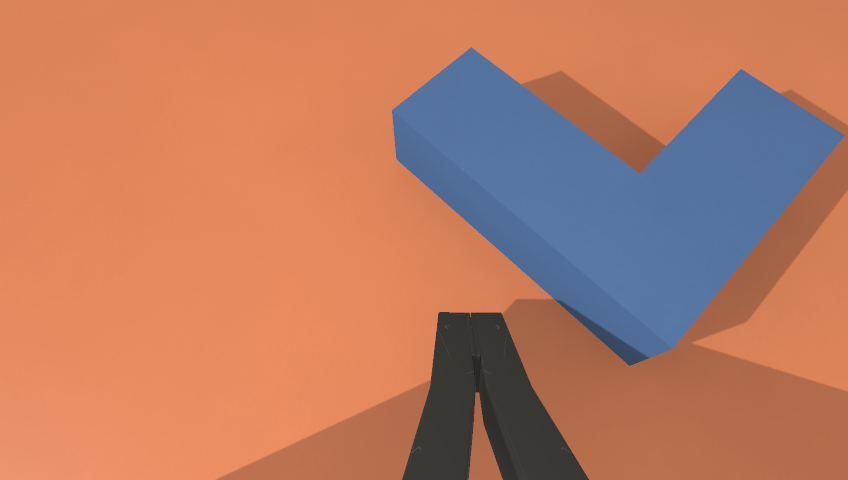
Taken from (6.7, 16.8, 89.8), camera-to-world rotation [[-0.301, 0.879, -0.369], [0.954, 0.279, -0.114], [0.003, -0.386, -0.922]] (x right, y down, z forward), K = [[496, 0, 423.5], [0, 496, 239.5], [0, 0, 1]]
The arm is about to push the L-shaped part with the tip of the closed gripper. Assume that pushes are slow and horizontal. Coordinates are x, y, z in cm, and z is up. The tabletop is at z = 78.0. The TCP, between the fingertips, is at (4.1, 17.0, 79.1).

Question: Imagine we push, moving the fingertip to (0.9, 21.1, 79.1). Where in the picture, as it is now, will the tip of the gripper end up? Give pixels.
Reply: (678, 250)

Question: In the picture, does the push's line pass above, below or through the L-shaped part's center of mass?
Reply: Below it

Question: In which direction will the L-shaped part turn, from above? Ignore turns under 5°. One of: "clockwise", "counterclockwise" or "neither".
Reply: counterclockwise
